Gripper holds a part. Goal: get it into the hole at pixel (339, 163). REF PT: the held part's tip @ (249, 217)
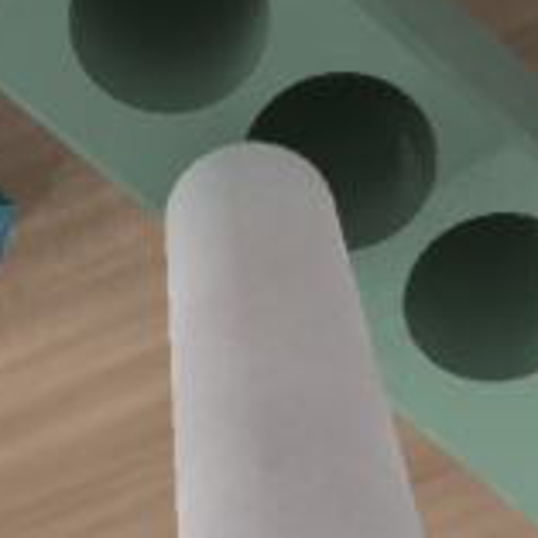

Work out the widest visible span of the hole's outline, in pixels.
198
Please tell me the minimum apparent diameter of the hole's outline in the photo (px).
178
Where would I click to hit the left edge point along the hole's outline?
(242, 184)
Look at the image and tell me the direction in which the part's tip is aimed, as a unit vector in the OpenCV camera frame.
[0.00, -0.33, 0.94]
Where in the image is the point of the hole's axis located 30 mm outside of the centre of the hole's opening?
(372, 278)
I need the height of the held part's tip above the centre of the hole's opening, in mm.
1
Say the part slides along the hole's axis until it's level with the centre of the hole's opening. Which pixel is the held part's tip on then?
(249, 213)
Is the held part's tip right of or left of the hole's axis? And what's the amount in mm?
12 mm left
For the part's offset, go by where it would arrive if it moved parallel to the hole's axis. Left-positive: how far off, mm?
12 mm
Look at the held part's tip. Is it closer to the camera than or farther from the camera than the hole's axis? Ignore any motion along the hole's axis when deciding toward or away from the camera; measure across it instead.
farther
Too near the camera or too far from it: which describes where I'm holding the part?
Too far from it.
